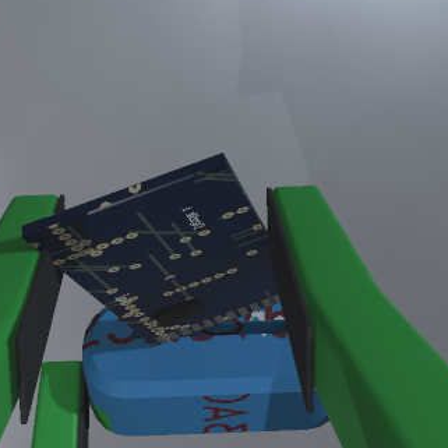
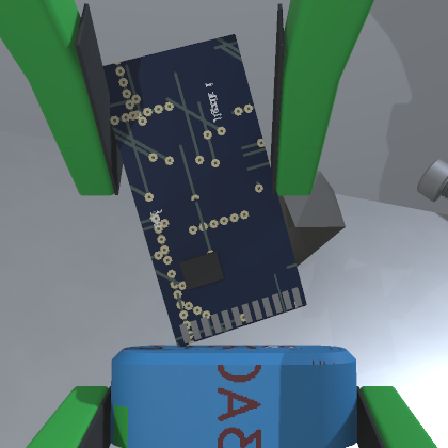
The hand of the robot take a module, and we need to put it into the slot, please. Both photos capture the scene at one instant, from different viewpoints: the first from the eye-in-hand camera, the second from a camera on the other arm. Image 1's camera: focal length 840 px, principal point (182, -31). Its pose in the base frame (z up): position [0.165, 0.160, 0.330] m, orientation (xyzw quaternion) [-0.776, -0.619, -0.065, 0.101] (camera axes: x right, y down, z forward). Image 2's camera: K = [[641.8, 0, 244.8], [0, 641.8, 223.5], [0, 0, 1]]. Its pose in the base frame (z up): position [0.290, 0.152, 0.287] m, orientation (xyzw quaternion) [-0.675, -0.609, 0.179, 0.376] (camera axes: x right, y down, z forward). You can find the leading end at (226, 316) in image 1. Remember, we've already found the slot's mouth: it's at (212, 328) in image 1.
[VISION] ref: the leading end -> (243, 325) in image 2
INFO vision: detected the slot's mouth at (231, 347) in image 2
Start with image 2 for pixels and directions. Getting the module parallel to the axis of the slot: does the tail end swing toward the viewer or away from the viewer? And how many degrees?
Away, 12 deg

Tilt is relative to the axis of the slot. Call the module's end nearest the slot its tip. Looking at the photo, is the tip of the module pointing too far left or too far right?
It's pointing too far right.

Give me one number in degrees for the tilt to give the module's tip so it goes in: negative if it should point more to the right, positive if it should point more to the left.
+15°

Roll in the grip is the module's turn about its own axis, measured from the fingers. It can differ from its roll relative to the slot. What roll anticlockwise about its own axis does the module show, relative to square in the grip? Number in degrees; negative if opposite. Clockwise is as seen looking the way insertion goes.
+12

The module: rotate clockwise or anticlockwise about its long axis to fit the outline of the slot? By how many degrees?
Clockwise, 11 deg

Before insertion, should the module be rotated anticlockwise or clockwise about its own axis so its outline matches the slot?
Clockwise

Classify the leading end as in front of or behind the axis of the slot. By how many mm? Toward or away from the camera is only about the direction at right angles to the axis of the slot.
In front, 0.2 mm

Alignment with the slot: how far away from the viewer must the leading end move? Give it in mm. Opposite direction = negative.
+0.2

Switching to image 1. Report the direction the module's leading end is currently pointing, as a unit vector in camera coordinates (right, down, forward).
[0.27, 0.59, 0.76]

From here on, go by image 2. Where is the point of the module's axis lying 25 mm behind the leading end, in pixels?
(206, 197)

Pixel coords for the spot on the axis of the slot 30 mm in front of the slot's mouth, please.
(231, 188)

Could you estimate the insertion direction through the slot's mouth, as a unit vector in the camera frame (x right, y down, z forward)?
[0.00, 1.00, -0.08]

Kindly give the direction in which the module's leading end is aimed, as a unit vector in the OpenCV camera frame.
[0.26, 0.96, 0.13]

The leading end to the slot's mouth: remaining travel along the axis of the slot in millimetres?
4.2 mm

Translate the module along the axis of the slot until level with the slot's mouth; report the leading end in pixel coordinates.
(243, 347)

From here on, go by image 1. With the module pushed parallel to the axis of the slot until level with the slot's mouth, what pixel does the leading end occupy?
(225, 329)

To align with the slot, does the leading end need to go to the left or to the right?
Left
